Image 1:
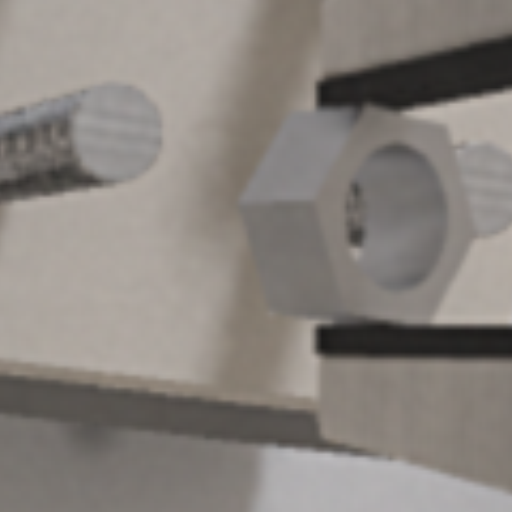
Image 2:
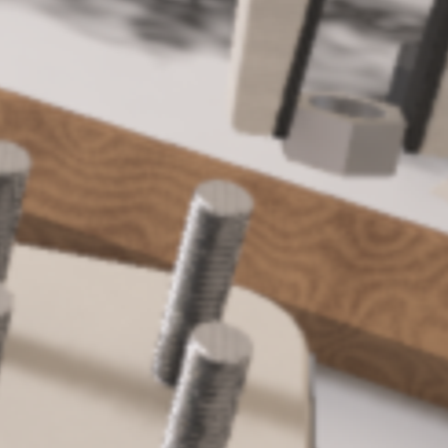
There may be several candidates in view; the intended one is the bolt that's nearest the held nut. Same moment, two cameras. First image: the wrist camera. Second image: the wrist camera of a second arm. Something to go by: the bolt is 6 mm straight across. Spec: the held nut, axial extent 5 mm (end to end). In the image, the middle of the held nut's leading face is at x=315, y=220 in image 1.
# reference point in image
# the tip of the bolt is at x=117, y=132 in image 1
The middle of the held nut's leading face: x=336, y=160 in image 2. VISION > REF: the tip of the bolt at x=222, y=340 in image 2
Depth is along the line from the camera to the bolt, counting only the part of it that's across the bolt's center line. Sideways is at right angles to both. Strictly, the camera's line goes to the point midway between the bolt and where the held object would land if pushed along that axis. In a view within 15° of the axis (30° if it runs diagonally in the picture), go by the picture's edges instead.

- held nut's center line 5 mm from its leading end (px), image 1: x=396, y=217
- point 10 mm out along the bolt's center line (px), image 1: x=192, y=115
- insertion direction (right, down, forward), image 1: [-0.25, -0.01, 0.97]
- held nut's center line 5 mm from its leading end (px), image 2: x=346, y=108
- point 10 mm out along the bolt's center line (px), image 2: x=245, y=255
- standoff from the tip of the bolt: 20.5 mm
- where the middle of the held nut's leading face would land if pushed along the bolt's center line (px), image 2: x=286, y=337
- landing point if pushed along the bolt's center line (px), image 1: x=142, y=238

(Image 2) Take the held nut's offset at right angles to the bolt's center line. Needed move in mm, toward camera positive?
3.2 mm

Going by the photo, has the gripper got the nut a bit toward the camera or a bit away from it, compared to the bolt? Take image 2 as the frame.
A bit away from the camera, 3.2 mm.

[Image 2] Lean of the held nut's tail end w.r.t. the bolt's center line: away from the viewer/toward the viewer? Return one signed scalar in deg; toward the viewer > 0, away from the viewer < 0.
-18

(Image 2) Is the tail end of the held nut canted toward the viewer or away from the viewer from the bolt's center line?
away

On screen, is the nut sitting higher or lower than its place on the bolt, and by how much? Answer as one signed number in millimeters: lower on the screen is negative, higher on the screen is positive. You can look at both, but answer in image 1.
-6.3 mm

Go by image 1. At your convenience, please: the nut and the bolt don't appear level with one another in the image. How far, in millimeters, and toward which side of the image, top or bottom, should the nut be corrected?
Toward the top, 6.3 mm
